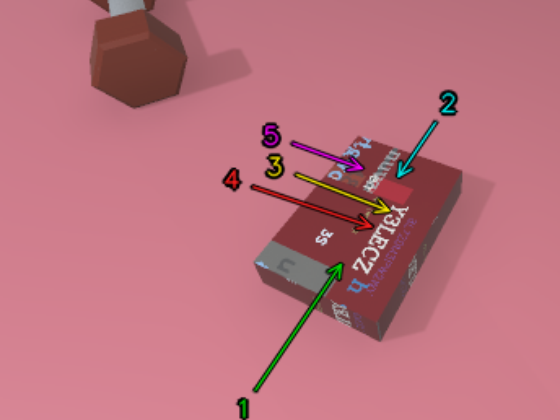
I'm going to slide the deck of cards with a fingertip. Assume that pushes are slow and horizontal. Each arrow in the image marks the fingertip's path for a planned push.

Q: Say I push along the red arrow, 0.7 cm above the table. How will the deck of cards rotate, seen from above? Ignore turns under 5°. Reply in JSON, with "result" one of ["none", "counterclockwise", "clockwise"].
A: {"result": "none"}
